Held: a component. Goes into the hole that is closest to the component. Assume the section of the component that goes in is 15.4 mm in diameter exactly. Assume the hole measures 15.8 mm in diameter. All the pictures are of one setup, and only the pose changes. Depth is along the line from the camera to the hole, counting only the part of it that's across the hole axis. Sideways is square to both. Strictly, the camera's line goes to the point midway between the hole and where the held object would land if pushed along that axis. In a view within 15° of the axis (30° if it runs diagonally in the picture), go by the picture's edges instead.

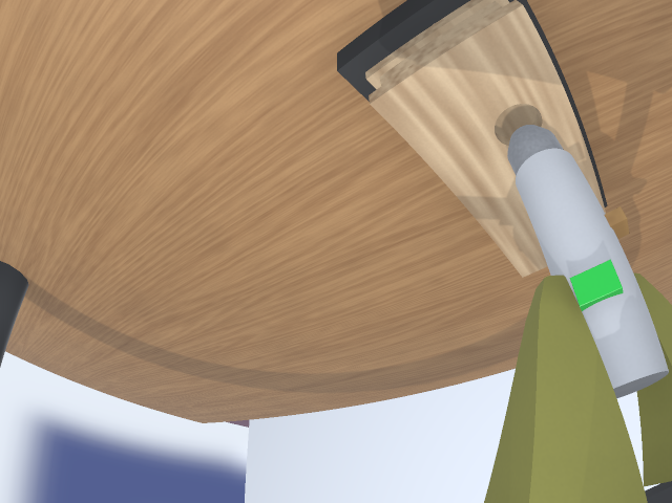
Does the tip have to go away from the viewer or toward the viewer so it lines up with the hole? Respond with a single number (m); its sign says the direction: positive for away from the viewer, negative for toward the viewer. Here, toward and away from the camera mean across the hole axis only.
0.000
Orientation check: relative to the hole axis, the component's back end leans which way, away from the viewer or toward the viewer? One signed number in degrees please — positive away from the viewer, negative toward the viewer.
0
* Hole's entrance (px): [518, 125]

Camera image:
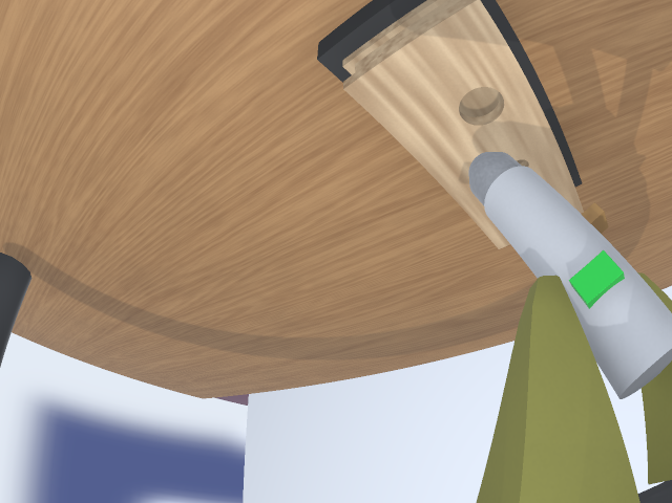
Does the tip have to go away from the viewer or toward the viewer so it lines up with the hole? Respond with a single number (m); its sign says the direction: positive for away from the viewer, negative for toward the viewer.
-0.002
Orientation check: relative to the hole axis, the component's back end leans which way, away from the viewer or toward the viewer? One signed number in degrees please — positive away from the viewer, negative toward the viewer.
-7
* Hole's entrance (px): [481, 106]

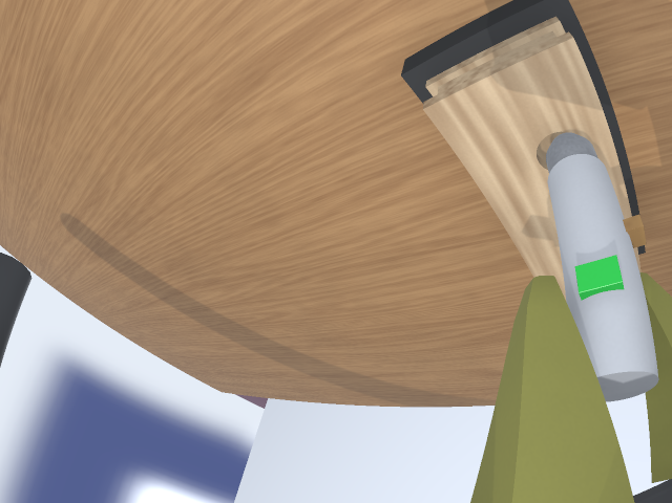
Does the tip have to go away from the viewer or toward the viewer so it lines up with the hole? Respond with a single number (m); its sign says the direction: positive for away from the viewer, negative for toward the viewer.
0.004
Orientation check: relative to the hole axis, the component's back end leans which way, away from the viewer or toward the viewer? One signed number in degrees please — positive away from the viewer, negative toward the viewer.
0
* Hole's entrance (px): [560, 152]

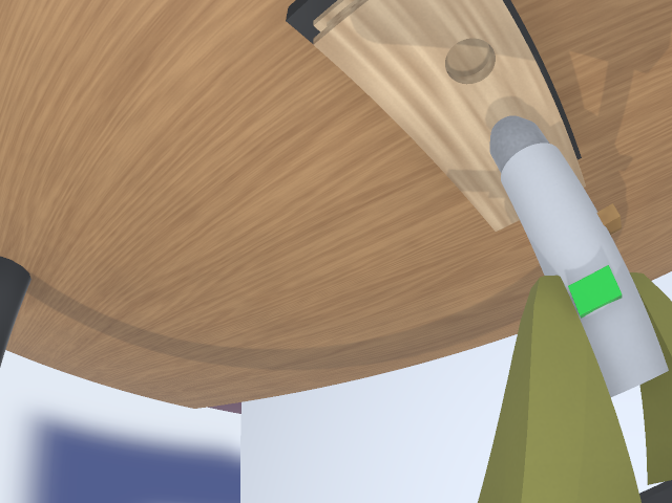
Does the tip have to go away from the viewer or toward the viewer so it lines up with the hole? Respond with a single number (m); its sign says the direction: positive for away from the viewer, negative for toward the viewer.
-0.012
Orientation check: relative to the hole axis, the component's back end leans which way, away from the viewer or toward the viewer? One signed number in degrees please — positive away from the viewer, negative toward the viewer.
4
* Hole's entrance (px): [470, 61]

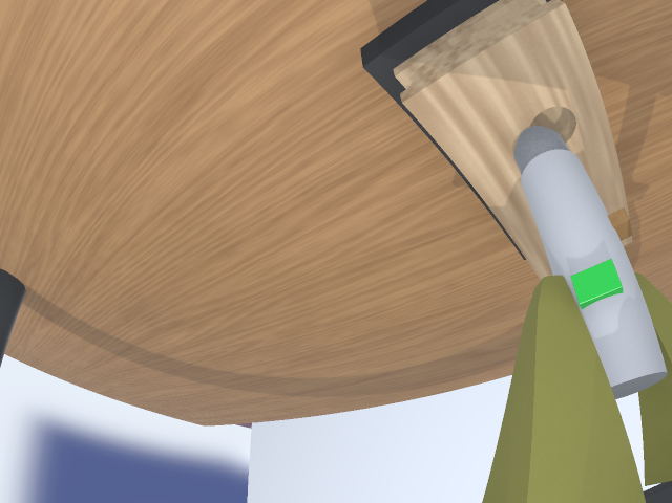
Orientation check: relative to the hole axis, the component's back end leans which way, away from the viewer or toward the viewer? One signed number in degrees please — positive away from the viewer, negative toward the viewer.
-2
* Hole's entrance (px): [552, 129]

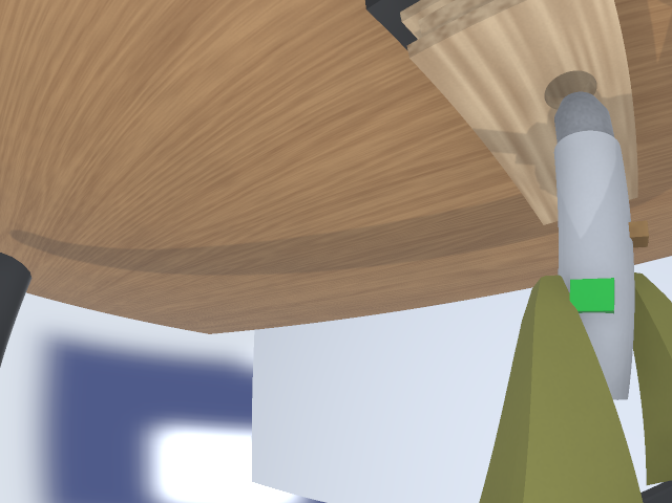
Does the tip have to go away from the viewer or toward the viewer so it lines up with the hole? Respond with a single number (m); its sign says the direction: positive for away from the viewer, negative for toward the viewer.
-0.002
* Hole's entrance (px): [571, 91]

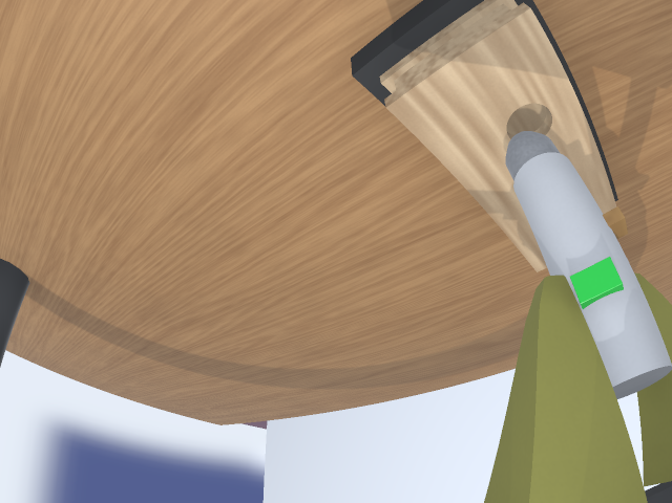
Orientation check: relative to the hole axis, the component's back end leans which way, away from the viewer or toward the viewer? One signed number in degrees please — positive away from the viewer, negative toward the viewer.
-2
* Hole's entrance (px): [529, 124]

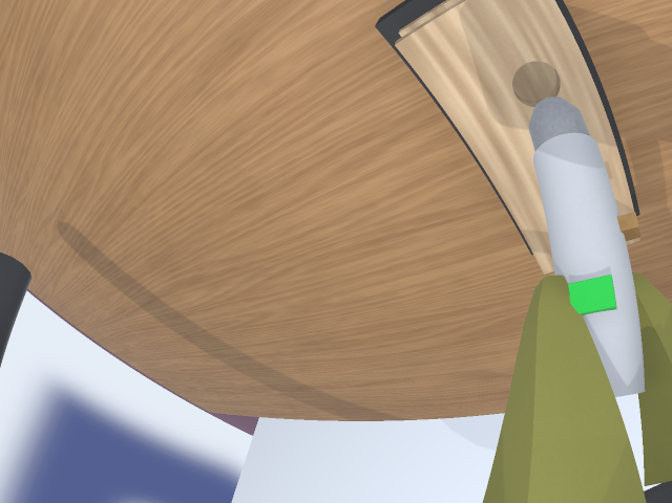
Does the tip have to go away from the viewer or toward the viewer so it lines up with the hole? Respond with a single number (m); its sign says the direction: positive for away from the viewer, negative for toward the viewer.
0.000
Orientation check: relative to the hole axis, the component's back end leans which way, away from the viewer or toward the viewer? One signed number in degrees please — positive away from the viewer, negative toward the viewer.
21
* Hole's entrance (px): [536, 84]
